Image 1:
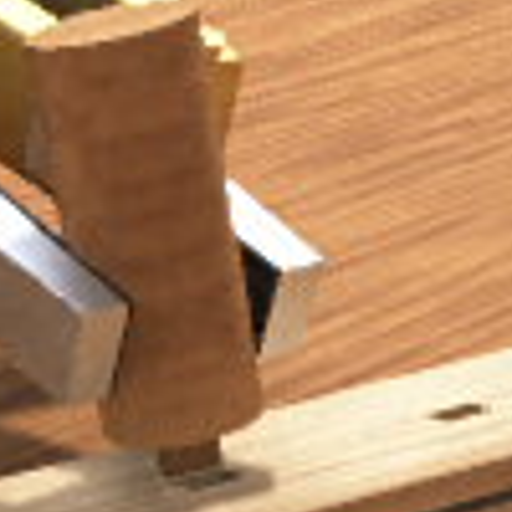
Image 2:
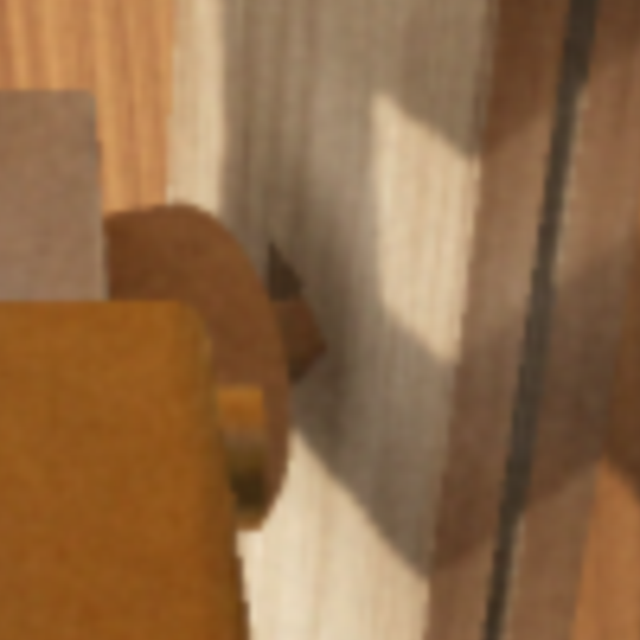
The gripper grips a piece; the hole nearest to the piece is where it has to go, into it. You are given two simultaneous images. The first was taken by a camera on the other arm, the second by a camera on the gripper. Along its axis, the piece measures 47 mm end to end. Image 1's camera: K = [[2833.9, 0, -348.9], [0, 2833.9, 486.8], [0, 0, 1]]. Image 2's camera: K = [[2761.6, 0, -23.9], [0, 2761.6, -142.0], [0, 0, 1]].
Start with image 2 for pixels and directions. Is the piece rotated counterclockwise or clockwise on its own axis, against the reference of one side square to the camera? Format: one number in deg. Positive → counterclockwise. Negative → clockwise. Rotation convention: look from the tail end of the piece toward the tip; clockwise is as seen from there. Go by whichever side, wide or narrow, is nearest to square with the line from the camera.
+20
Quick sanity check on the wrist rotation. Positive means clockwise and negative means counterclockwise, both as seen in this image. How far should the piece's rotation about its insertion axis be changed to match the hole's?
-26°
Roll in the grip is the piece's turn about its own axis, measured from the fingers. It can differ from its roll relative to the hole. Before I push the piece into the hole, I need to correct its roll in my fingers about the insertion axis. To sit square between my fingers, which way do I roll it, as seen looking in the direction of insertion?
Counterclockwise
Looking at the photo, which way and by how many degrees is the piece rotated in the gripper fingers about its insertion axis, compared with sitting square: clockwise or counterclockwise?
clockwise, 26°
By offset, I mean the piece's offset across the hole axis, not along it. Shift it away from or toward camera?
Away
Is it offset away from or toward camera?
Toward
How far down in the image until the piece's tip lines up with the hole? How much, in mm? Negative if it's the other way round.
-1.9
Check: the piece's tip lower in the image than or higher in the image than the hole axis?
Lower
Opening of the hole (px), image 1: (208, 479)
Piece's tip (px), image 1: (192, 468)
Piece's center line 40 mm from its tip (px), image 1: (123, 93)
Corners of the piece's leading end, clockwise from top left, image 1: (160, 471), (217, 457), (224, 465), (166, 479)
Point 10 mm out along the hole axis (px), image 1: (206, 385)
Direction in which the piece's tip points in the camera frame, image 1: [0.23, 0.93, 0.30]
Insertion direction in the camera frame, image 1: [0.08, 0.95, 0.29]
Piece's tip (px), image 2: (295, 348)
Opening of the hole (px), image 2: (281, 312)
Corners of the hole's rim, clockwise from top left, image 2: (268, 237), (302, 282), (294, 386), (261, 339)
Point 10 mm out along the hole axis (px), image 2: (103, 360)
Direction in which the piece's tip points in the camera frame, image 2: [0.90, -0.10, 0.42]
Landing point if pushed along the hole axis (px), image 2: (305, 345)
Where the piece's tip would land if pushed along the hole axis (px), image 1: (192, 473)
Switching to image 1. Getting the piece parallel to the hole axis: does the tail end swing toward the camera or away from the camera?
Away
